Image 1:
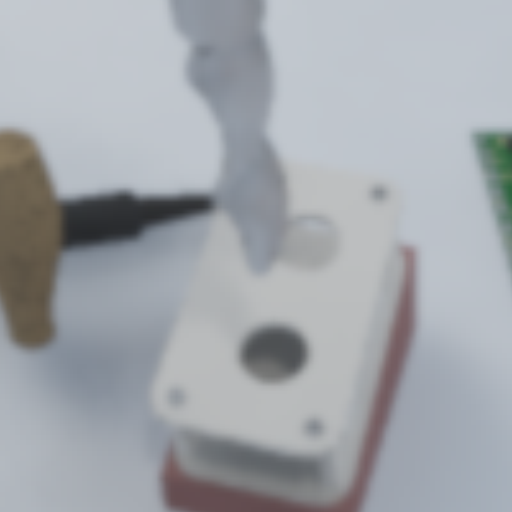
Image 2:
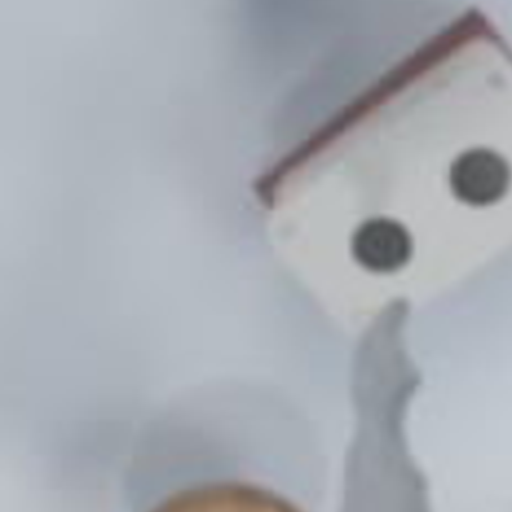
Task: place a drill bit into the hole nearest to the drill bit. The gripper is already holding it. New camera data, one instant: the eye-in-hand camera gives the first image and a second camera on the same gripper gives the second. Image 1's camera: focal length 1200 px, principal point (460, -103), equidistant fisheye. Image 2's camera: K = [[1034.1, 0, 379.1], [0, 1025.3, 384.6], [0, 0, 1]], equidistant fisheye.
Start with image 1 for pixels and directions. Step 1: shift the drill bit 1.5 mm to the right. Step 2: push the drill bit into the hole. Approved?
No. That move goes the wrong way. Swing the drill bit's tail end 2° further from the camera, pivoting on its leading end. Shift the drill bit 1.5 mm to the left. Then push it straight in.
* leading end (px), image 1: (258, 245)
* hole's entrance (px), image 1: (273, 352)
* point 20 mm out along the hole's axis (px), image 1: (262, 303)
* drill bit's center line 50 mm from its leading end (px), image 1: (227, 63)
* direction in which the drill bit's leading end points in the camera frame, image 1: [-0.04, 0.73, 0.68]
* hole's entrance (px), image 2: (381, 246)
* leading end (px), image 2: (387, 322)
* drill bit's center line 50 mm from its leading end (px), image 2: (386, 470)
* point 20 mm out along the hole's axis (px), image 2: (381, 278)
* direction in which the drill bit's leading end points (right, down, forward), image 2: [0.01, -0.49, 0.87]
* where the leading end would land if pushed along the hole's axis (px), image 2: (386, 251)
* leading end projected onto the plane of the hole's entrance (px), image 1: (281, 352)

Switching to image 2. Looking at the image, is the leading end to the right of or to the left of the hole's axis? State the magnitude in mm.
right, 1.1 mm
